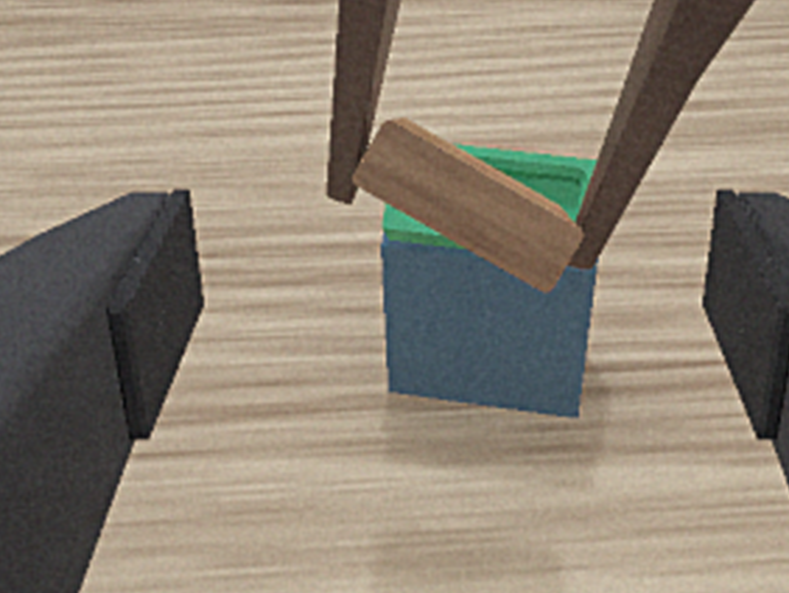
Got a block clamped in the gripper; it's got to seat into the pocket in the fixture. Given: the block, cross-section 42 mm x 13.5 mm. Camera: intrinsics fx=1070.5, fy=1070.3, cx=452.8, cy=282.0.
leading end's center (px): (467, 188)
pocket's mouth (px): (491, 194)
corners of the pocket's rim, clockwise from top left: (410, 156), (582, 175), (574, 233), (401, 212)
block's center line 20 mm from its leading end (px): (467, 195)
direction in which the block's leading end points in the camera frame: [0.01, -0.16, 0.99]
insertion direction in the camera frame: [0.10, 0.20, 0.98]
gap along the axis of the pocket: 27.1 mm
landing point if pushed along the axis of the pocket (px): (477, 219)
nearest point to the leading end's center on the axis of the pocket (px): (483, 160)
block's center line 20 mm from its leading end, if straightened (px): (458, 160)

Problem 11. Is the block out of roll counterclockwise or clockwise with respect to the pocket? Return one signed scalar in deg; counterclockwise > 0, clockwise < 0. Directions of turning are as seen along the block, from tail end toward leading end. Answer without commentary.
-22.4

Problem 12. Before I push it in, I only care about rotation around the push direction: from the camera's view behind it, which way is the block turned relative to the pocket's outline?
Clockwise

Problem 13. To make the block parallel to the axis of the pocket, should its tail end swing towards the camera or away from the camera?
away

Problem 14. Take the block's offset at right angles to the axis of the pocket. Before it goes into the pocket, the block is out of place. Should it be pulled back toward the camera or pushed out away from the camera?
Pushed out

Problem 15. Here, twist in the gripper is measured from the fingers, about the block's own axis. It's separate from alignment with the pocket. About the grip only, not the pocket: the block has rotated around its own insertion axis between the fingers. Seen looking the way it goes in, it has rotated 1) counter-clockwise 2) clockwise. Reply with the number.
2

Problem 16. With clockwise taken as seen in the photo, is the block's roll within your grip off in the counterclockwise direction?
No

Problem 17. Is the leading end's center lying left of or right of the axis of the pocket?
left

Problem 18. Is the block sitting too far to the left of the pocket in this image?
Yes
